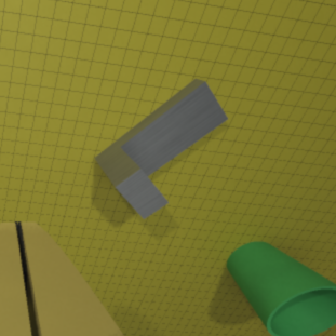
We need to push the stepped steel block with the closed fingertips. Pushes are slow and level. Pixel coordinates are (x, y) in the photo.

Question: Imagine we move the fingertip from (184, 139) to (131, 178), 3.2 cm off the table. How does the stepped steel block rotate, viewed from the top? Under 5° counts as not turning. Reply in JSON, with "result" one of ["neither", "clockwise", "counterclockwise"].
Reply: {"result": "neither"}
